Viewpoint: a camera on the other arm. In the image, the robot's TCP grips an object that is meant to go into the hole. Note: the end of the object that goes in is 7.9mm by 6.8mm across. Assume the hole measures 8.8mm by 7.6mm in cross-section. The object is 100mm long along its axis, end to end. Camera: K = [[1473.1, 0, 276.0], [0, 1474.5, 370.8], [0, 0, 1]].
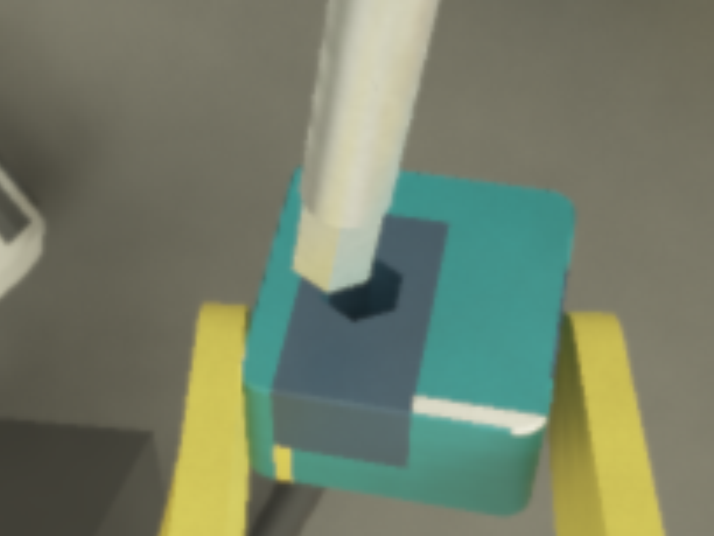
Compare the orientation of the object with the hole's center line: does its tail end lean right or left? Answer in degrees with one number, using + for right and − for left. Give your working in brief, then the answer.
Leading end at (331, 260)
20 mm back along its center line: (361, 113)
If it were straight, that would be at (329, 103)
The difference has a component of 31.5 px right
At about 12.5 px/mm, that's 31.5 / 12.5 = 2.5 mm
Its tail end leans asin(2.5 / 20) = 7° that way, so its leading end points left
=> 7
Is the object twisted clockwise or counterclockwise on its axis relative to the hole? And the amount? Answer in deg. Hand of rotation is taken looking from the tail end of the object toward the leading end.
5 degrees counterclockwise
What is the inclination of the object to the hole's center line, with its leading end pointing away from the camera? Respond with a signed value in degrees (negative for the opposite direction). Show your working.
Leading end at (331, 260)
20 mm back along its center line: (361, 113)
If it were straight, that would be at (329, 103)
The difference has a component of 8.8 px toward the camera
At about 9.04 px/mm, that's 8.8 / 9.04 = 1.0 mm
Its tail end leans asin(1.0 / 20) = 3° that way, so its leading end points away from the camera
=> 3
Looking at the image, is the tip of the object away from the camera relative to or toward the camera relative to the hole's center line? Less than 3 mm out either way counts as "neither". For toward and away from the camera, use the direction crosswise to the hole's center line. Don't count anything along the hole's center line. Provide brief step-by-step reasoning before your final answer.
Leading end at (331, 260), hole at (361, 287)
Gap along the axis ≈ 9.7 mm
Pushed straight in, it lands at (332, 323)
Its miss has a component of 35.9 px toward the camera
Scale that way ≈ 8.19 px/mm
Offset = 35.9 / 8.19 = 4.4 mm
=> Toward
